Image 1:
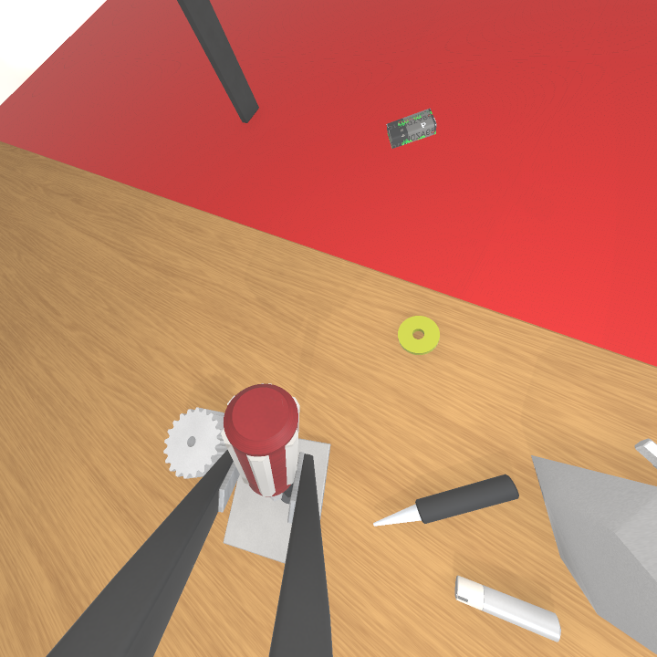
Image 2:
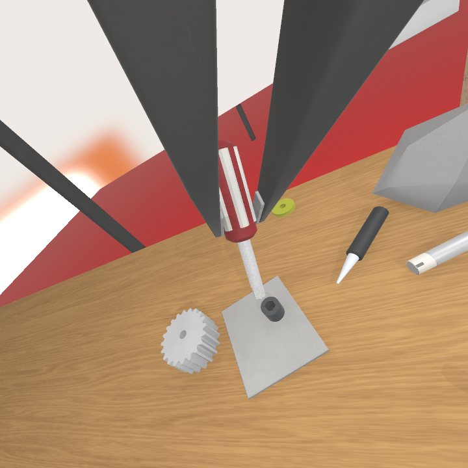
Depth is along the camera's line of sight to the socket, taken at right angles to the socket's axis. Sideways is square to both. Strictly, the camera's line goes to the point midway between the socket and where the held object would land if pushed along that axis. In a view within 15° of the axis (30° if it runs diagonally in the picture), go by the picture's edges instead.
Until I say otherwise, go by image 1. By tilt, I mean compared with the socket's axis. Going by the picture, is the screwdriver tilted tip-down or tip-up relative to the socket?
tip-down
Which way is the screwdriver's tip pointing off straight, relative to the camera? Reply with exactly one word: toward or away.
away
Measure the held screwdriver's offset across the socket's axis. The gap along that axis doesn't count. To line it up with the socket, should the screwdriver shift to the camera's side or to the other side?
the camera's side
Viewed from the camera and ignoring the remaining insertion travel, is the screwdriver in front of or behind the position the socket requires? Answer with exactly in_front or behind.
behind
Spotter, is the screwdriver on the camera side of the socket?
No
